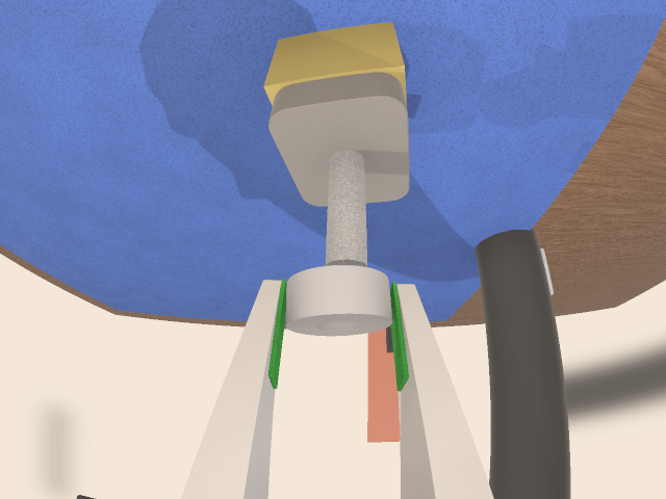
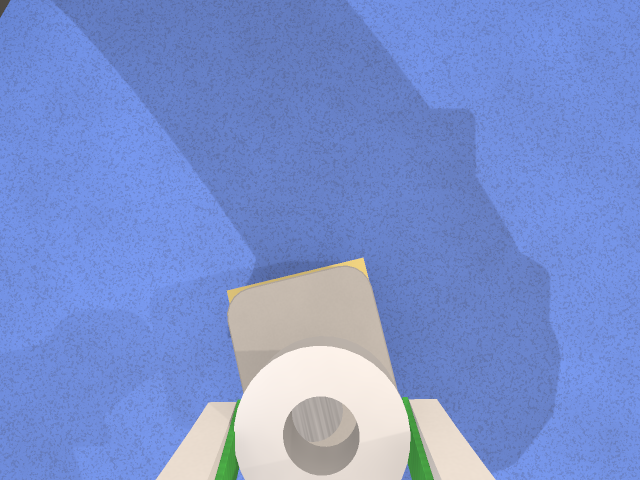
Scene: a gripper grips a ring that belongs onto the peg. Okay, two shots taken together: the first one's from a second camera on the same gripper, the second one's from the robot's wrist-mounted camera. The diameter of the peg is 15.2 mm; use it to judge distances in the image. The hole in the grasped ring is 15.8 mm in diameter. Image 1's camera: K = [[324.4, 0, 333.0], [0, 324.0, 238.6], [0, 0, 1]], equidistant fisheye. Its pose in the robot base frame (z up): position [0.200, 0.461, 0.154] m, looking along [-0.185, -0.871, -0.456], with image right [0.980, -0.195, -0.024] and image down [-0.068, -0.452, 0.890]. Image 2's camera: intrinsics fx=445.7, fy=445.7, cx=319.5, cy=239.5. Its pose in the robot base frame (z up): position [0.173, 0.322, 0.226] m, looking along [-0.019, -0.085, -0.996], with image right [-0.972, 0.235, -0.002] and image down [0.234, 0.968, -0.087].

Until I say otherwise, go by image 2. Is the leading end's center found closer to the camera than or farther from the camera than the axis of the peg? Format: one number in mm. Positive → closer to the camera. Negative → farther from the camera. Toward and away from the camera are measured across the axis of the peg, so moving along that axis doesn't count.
1.3
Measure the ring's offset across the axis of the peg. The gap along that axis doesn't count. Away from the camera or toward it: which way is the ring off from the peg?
toward
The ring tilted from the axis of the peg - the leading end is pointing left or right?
right
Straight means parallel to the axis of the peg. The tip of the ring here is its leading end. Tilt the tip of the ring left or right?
Left
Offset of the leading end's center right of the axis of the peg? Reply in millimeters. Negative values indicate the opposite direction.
2.9
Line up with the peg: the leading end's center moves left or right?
left
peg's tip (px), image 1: (346, 267)
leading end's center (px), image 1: (337, 284)
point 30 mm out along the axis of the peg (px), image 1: (345, 351)
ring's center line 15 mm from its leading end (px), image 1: (339, 325)
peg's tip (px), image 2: (312, 410)
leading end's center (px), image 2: (324, 412)
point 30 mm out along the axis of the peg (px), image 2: (309, 458)
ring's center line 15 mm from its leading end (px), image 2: (321, 434)
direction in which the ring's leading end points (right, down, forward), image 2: [0.06, 0.08, 1.00]
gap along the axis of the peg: 5.9 mm
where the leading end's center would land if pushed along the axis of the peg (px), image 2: (324, 405)
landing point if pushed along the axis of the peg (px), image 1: (338, 268)
